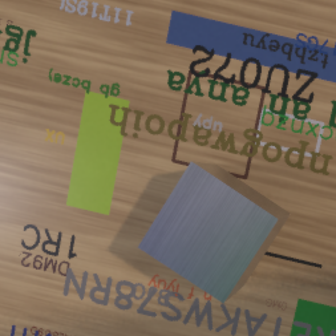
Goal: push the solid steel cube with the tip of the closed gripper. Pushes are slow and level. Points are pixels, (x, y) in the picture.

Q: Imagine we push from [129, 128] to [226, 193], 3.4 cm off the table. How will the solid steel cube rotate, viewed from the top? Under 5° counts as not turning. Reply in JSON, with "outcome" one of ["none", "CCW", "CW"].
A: {"outcome": "CW"}

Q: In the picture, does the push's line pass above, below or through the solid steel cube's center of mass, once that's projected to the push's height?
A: Above it
